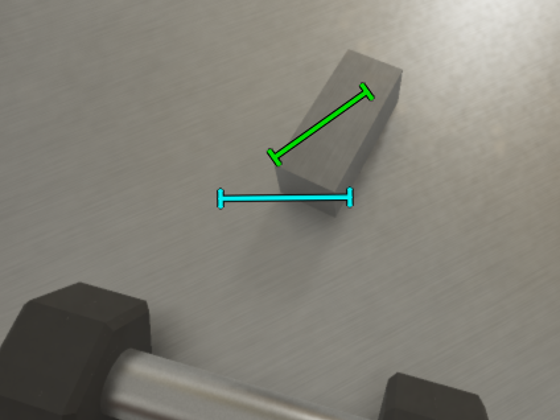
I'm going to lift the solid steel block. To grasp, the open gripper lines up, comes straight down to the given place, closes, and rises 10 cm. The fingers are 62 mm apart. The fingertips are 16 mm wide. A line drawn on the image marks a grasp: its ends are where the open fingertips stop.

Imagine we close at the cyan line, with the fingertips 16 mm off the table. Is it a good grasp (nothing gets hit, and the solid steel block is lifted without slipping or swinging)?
No
